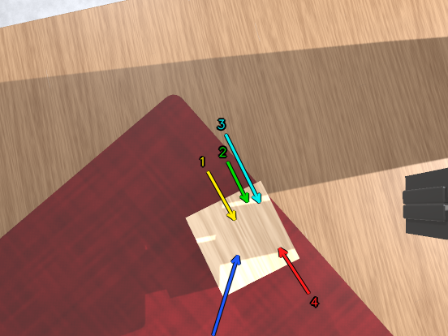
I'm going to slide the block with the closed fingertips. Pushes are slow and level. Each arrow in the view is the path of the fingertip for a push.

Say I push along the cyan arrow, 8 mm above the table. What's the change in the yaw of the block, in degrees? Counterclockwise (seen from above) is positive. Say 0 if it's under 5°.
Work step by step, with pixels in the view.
The push goes from [226, 135] to [259, 201].
In the view, it goes mostly down.
The center of mass is at [242, 235].
The push's line passes right of the center of mass.
Pushing down, right of the center of mass, turns it clockwise.
Answer: -27
